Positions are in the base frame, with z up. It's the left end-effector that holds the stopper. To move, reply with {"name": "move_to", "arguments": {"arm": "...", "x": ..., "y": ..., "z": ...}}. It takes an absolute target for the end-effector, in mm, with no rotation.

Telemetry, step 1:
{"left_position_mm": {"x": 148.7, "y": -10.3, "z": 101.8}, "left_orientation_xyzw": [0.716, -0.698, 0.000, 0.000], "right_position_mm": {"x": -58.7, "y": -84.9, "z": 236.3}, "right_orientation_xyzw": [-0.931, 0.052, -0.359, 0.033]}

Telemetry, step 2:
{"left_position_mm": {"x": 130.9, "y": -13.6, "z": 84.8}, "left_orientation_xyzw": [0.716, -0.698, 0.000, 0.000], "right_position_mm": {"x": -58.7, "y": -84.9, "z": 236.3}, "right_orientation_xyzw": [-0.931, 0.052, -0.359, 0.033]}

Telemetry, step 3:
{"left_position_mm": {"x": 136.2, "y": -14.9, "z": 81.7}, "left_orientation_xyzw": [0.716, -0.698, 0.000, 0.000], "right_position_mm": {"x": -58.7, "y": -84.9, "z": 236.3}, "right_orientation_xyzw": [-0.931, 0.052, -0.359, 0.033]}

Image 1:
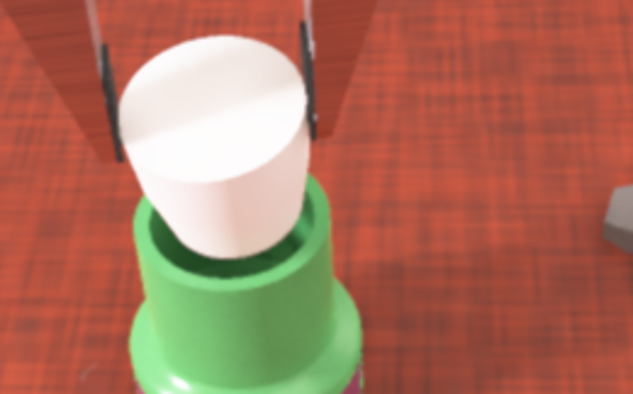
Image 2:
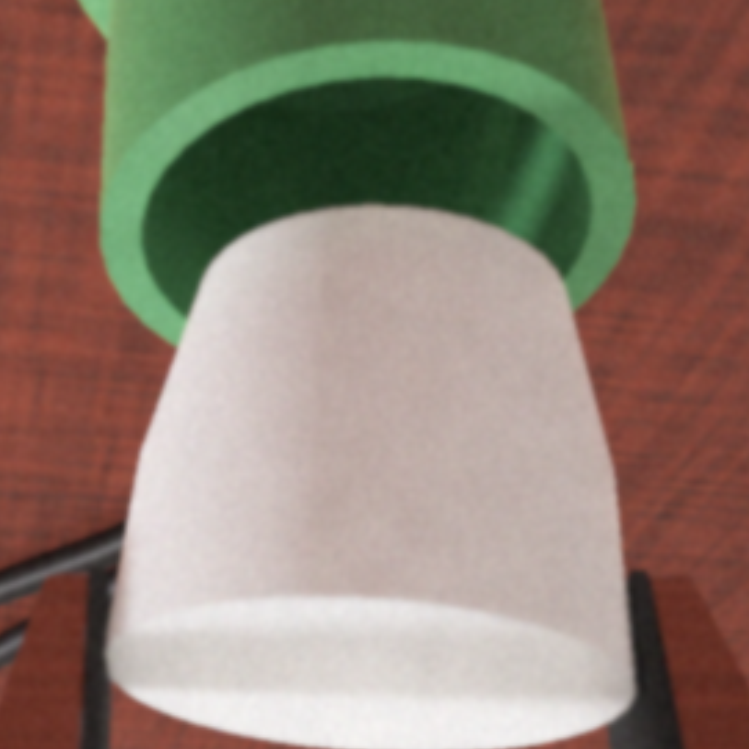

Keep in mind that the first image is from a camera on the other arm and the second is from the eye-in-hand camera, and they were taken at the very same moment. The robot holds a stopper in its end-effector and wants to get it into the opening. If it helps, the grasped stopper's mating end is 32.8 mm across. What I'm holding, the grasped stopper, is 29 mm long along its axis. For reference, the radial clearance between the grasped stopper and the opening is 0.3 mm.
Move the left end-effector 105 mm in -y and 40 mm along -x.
{"name": "move_to", "arguments": {"arm": "left", "x": 96.2, "y": -119.9, "z": 81.7}}
